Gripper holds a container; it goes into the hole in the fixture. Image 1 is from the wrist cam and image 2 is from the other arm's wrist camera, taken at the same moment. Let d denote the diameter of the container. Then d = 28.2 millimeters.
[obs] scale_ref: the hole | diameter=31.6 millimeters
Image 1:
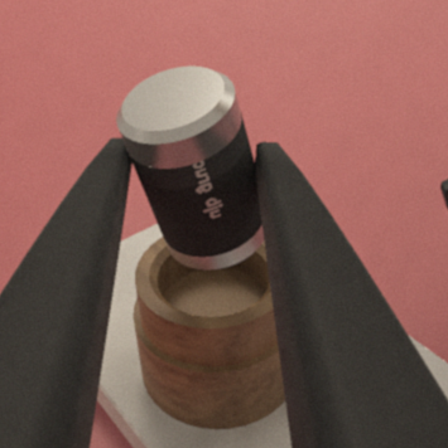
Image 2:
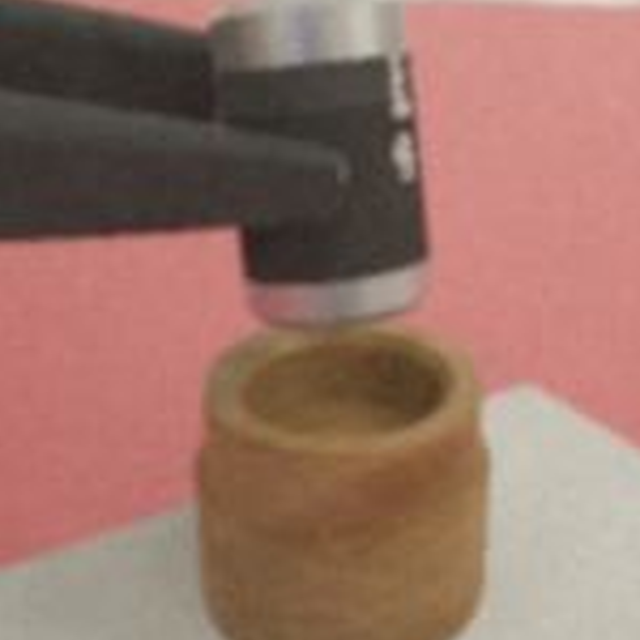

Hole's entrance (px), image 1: (213, 270)
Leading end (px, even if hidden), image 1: (219, 233)
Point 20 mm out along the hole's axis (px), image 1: (209, 212)
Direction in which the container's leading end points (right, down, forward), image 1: [0.26, 0.75, 0.61]
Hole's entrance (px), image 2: (343, 377)
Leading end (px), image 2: (342, 308)
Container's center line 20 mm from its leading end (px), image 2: (326, 176)
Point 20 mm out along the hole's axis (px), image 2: (343, 258)
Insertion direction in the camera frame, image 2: [-0.02, 0.94, 0.35]
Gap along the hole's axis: 12.8 mm
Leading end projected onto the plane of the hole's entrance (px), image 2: (342, 384)
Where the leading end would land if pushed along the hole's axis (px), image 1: (221, 269)
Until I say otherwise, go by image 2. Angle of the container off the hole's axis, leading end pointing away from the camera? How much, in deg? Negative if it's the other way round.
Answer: -11.4
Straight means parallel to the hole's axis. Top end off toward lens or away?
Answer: away
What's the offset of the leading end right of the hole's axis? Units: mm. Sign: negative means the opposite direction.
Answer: -0.1
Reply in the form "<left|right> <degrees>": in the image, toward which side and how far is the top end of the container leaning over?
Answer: left 6.5
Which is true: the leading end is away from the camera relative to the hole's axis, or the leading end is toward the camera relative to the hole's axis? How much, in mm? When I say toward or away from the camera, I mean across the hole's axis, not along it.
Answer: 2.2 mm toward
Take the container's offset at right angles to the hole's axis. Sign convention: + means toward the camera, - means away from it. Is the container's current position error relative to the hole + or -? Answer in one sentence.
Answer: The error is +.
